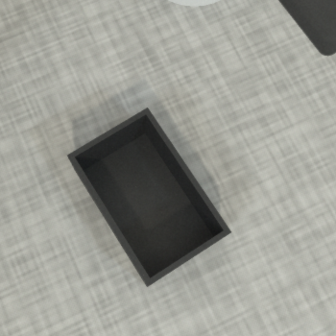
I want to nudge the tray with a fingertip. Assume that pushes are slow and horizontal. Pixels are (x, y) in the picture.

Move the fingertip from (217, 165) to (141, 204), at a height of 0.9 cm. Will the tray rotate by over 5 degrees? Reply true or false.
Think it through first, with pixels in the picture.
In the picture, it goes mostly left.
The center of mass is at (147, 200).
The push's line passes through the center of mass.
Pushing left, through the center of mass, slides it with almost no turn.
Answer: false
